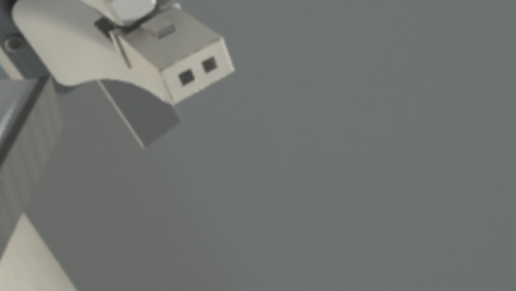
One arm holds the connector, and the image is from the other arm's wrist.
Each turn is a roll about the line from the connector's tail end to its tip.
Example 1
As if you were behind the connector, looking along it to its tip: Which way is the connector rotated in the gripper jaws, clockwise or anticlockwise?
anticlockwise
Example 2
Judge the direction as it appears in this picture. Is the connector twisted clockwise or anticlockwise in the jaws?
clockwise
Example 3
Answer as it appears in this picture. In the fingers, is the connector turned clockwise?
yes
